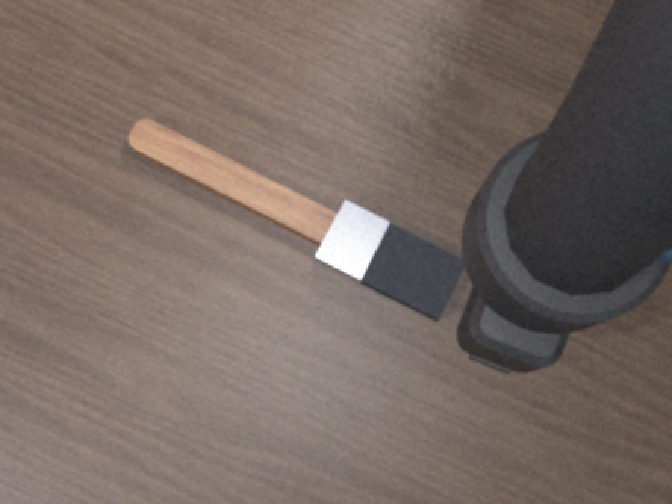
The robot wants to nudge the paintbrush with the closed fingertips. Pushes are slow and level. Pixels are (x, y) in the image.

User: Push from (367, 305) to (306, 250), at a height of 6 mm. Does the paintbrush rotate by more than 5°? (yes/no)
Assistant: no
